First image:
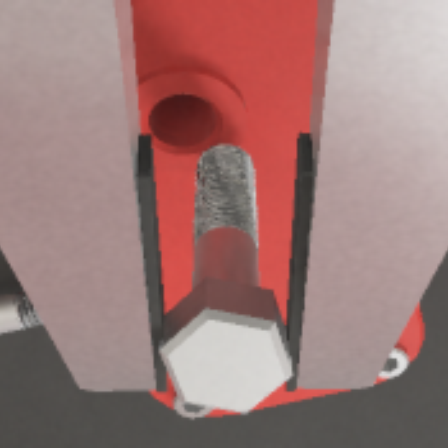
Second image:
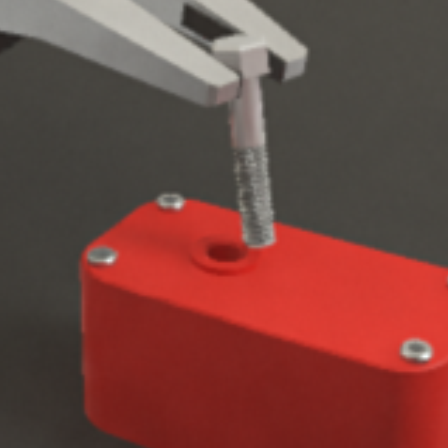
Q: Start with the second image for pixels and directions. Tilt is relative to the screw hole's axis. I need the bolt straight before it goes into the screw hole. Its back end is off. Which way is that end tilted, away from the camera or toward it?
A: Away from the camera.

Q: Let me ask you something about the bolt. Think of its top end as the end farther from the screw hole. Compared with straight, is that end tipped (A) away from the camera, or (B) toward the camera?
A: A

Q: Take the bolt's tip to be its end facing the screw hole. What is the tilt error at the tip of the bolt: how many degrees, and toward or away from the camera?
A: 7° toward the camera

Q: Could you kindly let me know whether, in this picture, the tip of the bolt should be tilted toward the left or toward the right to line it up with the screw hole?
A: The tip should be tilted toward the left.

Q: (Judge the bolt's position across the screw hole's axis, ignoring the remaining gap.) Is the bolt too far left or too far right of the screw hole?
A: right

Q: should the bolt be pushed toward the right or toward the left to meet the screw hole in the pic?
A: toward the left
